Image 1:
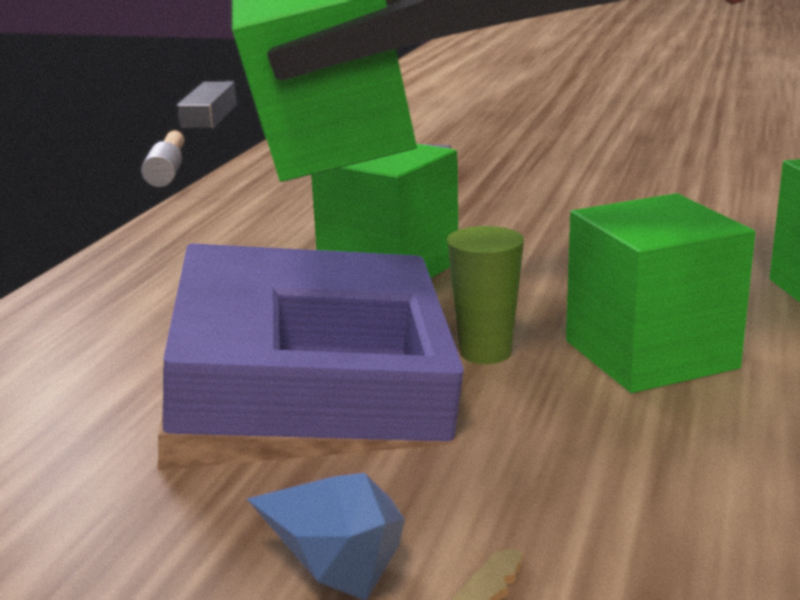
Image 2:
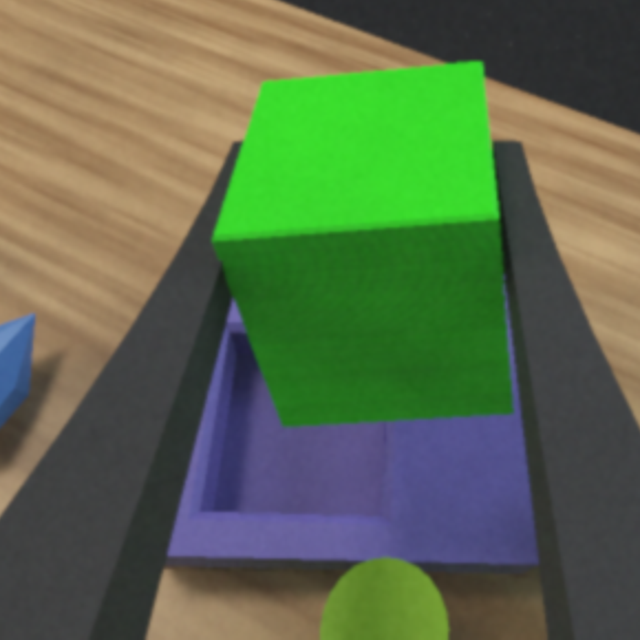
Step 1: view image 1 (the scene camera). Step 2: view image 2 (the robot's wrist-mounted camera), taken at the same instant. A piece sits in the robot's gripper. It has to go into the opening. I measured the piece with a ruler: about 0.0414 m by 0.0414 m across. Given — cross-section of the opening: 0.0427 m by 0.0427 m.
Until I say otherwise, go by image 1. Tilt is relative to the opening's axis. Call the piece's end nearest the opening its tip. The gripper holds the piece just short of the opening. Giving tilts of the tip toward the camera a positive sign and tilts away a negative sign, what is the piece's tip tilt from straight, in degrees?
-13.0°

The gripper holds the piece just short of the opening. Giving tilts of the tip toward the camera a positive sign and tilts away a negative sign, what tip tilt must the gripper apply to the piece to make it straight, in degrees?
+13.0°

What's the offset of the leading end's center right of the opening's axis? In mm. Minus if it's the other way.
-6.7

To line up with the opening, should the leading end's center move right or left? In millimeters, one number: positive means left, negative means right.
-6.7

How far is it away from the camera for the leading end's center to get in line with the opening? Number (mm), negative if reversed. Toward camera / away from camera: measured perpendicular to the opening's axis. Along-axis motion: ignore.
-21.6

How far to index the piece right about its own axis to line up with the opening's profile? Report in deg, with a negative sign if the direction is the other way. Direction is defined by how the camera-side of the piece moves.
-0.6

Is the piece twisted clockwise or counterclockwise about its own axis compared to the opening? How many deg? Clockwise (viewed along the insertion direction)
Counterclockwise, 0.6°

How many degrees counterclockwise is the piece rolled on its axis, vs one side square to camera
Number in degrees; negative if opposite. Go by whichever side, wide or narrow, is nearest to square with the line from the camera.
-1.4
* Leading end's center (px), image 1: (342, 136)
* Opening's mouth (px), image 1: (349, 319)
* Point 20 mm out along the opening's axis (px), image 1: (354, 258)
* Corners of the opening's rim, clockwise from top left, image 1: (278, 289), (409, 295), (427, 352), (279, 346)
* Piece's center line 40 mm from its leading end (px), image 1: (310, 12)
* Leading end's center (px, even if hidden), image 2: (400, 328)
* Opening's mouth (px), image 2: (300, 416)
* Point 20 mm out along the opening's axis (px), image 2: (296, 393)
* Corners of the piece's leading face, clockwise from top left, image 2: (314, 261), (494, 247), (510, 413), (287, 426)
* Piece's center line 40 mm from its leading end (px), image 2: (370, 176)
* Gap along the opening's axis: 51.7 mm
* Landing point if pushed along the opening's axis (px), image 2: (390, 400)
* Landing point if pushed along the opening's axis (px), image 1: (330, 291)
